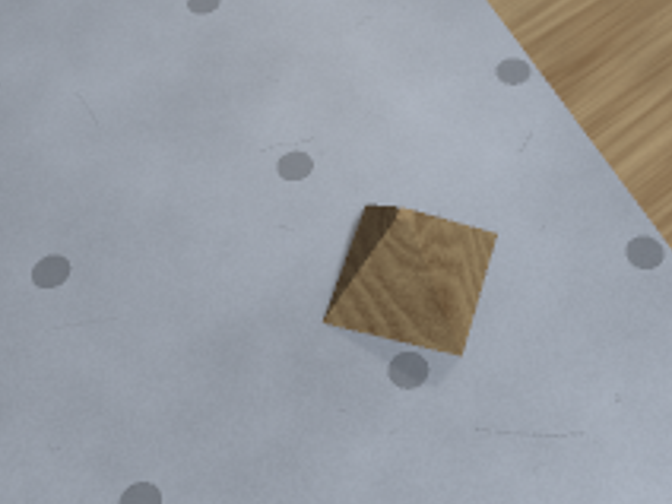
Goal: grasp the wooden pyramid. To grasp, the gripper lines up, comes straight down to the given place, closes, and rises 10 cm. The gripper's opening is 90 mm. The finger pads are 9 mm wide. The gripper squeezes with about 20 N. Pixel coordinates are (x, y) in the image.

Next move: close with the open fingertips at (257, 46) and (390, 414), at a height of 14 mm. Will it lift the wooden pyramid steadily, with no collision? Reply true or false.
false
